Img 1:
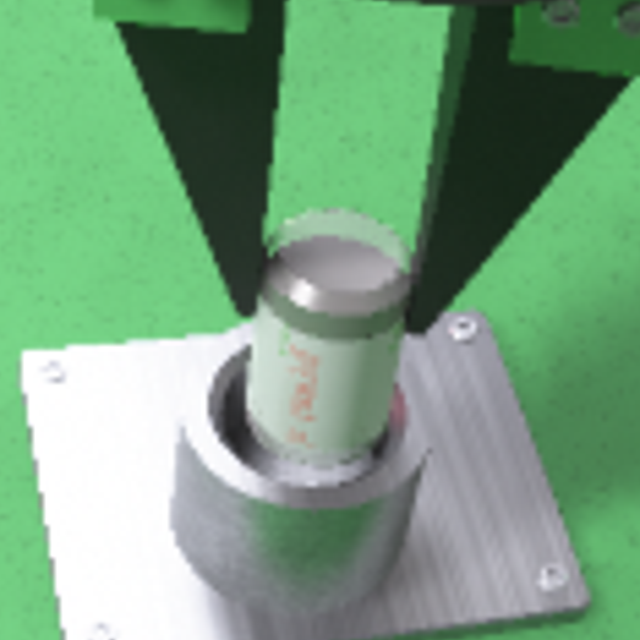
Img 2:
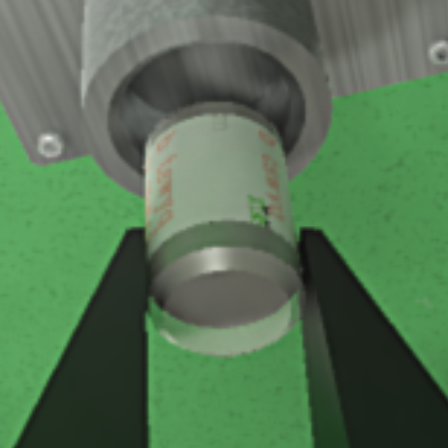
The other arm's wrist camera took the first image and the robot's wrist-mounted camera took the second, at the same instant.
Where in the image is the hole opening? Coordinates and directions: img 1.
[308, 408]
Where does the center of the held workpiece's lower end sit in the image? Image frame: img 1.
[314, 422]
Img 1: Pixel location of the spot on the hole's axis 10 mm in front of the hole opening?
[316, 362]
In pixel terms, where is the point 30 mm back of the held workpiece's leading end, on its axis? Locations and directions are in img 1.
[337, 269]
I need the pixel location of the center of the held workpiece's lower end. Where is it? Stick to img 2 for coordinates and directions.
[213, 147]
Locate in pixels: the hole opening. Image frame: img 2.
[206, 120]
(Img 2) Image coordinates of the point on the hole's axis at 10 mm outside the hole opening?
[210, 166]
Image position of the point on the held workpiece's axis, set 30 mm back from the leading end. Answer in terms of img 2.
[224, 295]
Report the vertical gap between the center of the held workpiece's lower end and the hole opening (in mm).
1.7 mm
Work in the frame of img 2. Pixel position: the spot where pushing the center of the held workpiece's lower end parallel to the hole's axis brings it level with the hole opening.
[212, 140]
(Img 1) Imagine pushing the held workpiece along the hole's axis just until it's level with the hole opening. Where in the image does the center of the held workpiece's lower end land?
[313, 429]
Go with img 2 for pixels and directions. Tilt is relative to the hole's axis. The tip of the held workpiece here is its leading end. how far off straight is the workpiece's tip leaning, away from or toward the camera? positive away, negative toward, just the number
+2°
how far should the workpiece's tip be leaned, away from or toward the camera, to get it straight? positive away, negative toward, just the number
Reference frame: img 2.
-2°
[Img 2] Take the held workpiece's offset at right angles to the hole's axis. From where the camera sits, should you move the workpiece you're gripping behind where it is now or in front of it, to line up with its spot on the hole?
In front
